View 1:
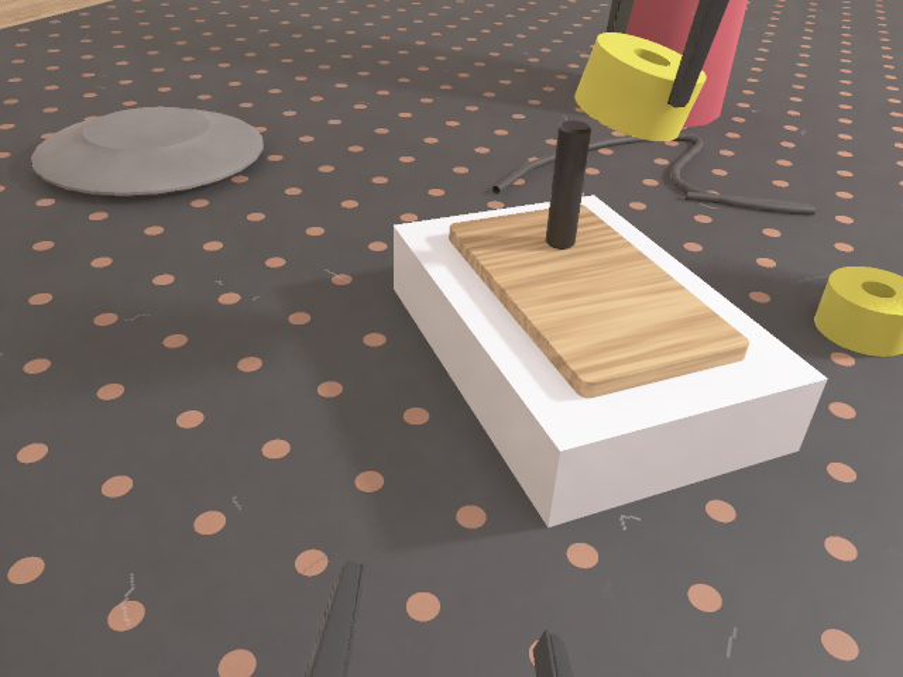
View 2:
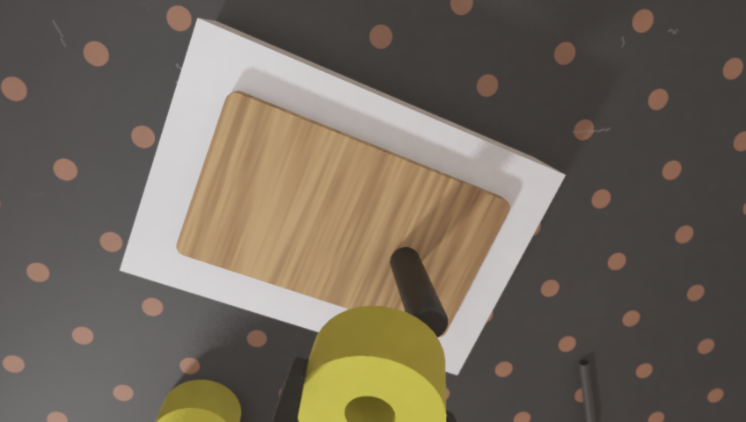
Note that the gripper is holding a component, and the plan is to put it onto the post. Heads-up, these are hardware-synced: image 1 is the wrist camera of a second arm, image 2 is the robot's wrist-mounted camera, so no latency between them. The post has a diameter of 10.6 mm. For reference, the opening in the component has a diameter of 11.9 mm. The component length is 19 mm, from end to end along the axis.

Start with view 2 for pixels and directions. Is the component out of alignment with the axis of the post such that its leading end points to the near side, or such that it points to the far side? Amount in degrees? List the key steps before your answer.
Leading end at (378, 359)
10 mm back along its center line: (374, 387)
If it were straight, that would be at (383, 384)
The difference has a component of 2.0 px to the far side
At about 3.42 px/mm, that's 2.0 / 3.42 = 0.6 mm
Its rear end leans asin(0.6 / 10) = 3° that way, so its leading end points to the near side
So: Near side, 3°
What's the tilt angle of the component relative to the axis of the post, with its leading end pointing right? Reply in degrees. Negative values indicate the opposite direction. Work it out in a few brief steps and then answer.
Leading end at (378, 359)
10 mm back along its center line: (374, 387)
If it were straight, that would be at (383, 384)
The difference has a component of 9.8 px left
At about 4.12 px/mm, that's 9.8 / 4.12 = 2.4 mm
Its rear end leans asin(2.4 / 10) = 14° that way, so its leading end points right
So: 14
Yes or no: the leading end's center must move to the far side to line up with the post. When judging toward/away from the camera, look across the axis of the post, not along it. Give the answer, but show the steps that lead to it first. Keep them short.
View 2: leading end at (378, 359), post at (429, 325)
View 1: leading end at (626, 114), post at (575, 125)
Let g be the gap along the axis, d the offset away from view 2's camera, and s the offset to the right in view 2
s ≈ -15.7 mm
In view 2 it looks 3.5 mm out along the axis: 0.55 g + 0.83 d + 0.08 s = 3.5
In view 1 it looks 4.7 mm out along the axis: 0.94 g + 0.31 d + 0.11 s = 4.7
Solving: g = 6.3 mm, d = 1.5 mm
So: No
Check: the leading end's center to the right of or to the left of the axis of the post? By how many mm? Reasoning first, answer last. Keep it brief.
Leading end at (378, 359), post at (429, 325)
Gap along the axis ≈ 6.2 mm
Pushed straight on, it lands at (375, 346)
Its miss has a component of 57.6 px left
Scale that way ≈ 3.68 px/mm
Offset = 57.6 / 3.68 = 15.7 mm
So: Left, 15.7 mm
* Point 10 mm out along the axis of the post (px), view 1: (579, 94)
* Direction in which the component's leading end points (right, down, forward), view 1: [-0.27, 0.75, 0.61]
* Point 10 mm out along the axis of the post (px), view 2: (438, 346)
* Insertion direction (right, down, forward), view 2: [-0.10, -0.32, 0.94]
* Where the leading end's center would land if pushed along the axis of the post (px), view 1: (623, 133)
